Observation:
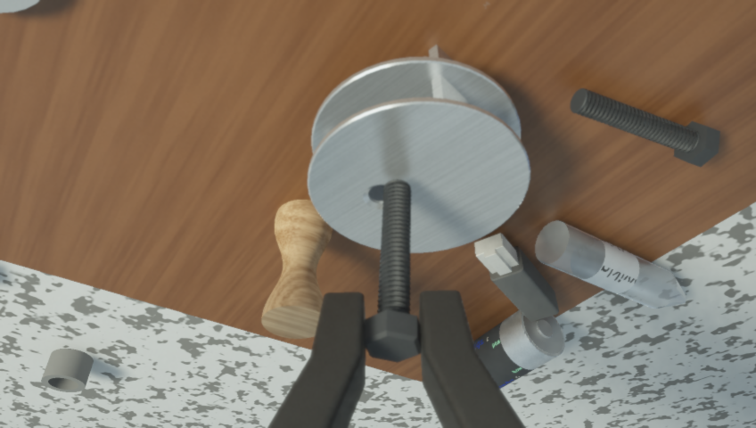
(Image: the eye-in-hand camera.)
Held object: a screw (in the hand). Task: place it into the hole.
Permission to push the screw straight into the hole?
Not yet. Swing the screw's back end 3 degrees right, pivoting on its tip. Move the screw 4.4 mm left and 7.5 mm to the far side. Then push it straight in.
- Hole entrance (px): (382, 197)
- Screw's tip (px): (397, 188)
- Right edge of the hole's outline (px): (396, 196)
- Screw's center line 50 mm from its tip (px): (392, 348)
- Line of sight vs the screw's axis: 47 degrees
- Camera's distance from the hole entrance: 17.8 cm
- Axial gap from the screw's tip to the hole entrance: 3.4 mm
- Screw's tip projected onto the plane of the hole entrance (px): (397, 179)
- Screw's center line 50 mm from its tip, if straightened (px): (403, 350)
